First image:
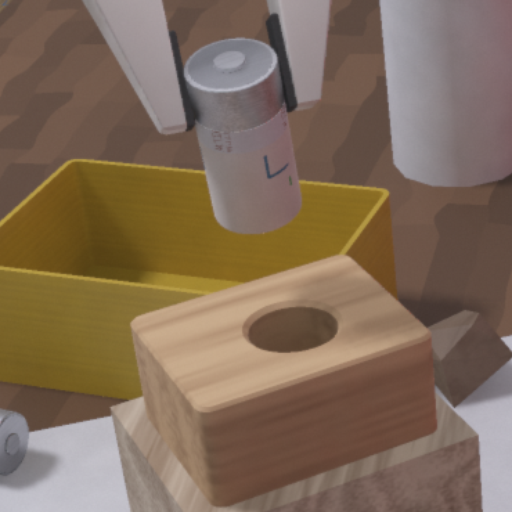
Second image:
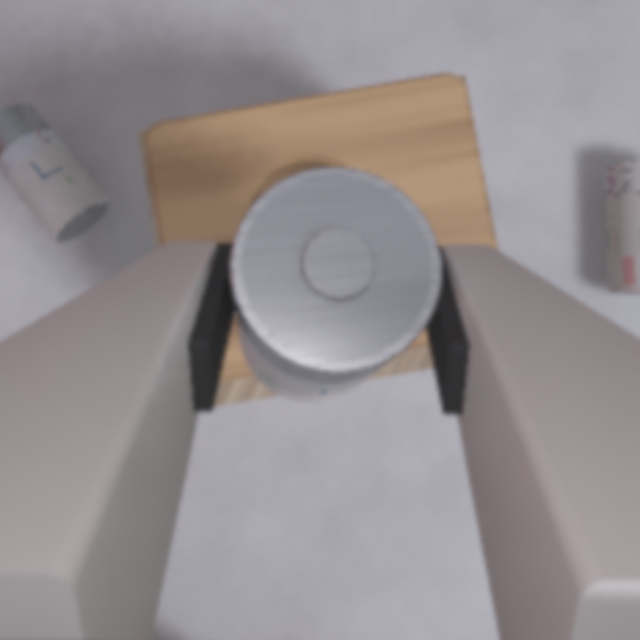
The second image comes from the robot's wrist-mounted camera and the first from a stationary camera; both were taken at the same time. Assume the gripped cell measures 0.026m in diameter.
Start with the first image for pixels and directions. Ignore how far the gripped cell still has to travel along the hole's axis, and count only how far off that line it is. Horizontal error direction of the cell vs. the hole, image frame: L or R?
L
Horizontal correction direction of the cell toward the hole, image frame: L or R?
R
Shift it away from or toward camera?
Toward
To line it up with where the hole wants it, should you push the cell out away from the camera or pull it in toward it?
Pull in
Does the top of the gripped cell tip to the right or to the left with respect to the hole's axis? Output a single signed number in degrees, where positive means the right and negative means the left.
-3
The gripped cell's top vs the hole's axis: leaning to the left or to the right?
Left
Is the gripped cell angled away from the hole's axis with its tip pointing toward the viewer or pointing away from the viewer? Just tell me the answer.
Away
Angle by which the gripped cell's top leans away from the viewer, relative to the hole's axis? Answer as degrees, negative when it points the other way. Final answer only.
-11
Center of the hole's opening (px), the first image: (292, 325)
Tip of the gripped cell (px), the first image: (258, 206)
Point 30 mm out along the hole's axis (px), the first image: (281, 234)
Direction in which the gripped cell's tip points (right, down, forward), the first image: [0.09, 0.71, 0.69]
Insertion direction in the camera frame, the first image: [0.06, 0.84, 0.54]
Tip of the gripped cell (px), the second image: (310, 331)
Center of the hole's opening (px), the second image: (307, 219)
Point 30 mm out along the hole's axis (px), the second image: (303, 198)
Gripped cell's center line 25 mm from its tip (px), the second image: (321, 305)
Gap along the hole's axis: 27.6 mm
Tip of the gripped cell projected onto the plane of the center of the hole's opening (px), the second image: (313, 329)
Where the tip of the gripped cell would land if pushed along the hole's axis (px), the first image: (268, 288)
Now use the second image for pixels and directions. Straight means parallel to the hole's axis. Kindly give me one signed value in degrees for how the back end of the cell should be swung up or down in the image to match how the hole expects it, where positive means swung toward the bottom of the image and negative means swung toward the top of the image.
+10°
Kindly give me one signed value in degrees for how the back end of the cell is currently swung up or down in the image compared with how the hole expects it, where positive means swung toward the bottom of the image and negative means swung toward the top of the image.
-10°
